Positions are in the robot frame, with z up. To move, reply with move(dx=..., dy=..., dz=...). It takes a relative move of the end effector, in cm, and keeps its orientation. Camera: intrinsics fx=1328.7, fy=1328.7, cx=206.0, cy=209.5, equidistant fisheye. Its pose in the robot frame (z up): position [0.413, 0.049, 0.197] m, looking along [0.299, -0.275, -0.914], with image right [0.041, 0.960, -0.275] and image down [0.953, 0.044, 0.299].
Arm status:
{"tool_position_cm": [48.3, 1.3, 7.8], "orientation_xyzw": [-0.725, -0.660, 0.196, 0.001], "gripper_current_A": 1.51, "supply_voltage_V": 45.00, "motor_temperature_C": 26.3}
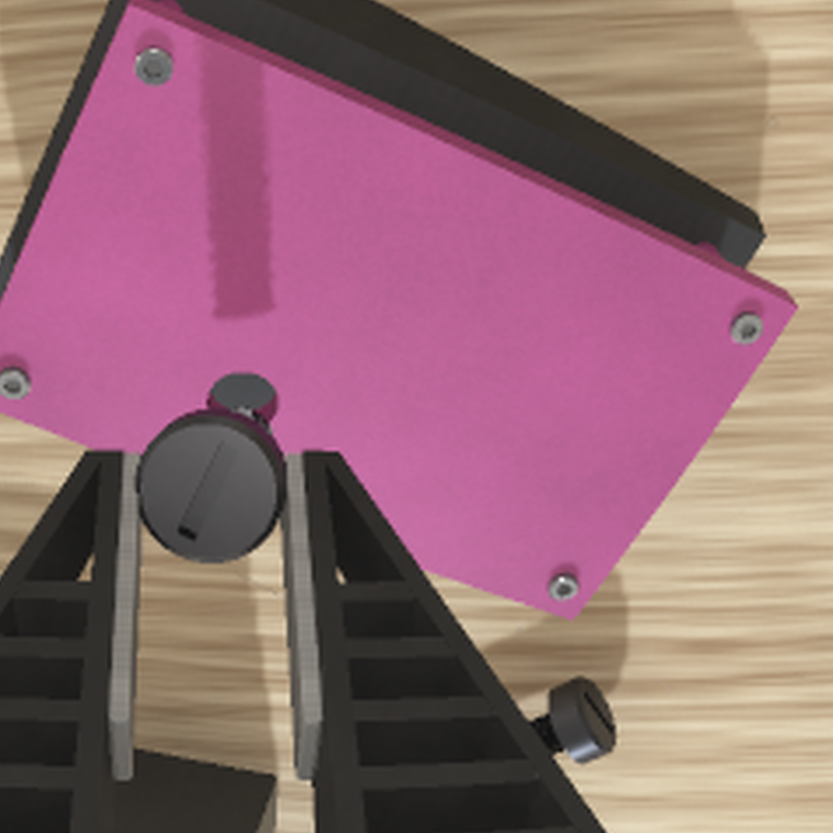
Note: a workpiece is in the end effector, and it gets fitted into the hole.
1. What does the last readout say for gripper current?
1.51 A
